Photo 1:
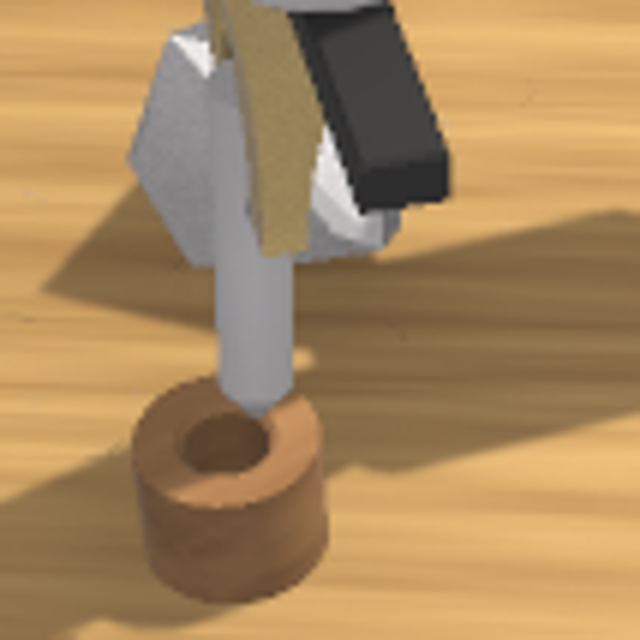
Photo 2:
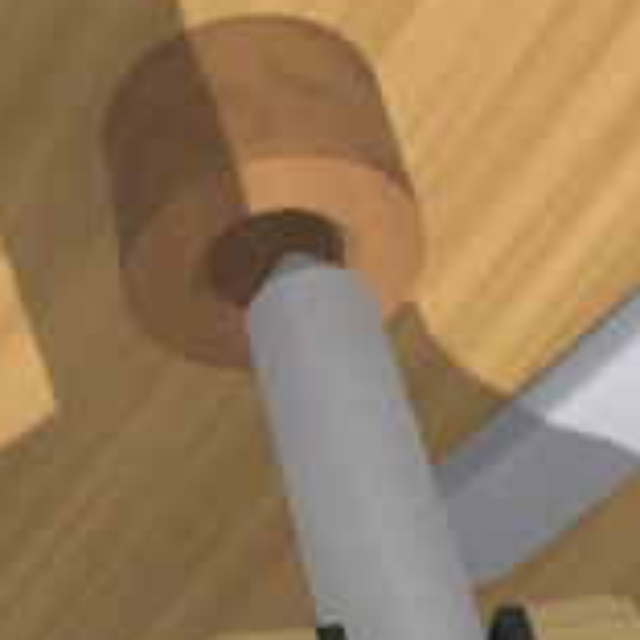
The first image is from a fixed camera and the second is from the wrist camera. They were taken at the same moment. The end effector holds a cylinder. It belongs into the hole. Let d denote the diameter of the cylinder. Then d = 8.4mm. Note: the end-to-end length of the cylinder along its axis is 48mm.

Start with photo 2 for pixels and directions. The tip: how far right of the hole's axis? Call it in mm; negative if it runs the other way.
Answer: 1

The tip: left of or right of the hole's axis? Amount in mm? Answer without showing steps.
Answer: Right, 1 mm

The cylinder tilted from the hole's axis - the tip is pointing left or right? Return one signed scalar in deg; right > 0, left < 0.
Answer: -2

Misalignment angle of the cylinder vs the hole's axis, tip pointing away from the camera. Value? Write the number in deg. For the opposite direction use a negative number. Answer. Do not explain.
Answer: 3

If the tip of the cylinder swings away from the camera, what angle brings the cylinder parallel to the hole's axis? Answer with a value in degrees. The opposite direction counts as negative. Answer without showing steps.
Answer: -3

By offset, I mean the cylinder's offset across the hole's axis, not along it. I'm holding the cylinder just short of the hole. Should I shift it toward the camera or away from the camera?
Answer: I should shift it away from the camera.

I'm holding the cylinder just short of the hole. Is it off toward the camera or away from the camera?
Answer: It's off toward the camera.

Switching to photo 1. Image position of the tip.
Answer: (257, 410)

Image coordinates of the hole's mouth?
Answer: (225, 438)

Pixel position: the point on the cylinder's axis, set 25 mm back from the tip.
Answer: (252, 244)

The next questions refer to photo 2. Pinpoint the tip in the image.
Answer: (295, 263)

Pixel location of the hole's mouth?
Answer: (276, 269)

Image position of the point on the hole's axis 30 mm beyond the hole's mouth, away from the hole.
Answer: (354, 620)

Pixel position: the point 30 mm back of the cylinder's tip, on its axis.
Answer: (395, 612)

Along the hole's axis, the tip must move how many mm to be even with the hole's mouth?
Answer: 3 mm

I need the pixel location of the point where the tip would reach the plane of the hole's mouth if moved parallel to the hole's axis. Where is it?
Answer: (286, 229)

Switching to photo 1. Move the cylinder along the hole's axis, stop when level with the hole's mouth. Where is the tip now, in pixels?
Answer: (260, 432)
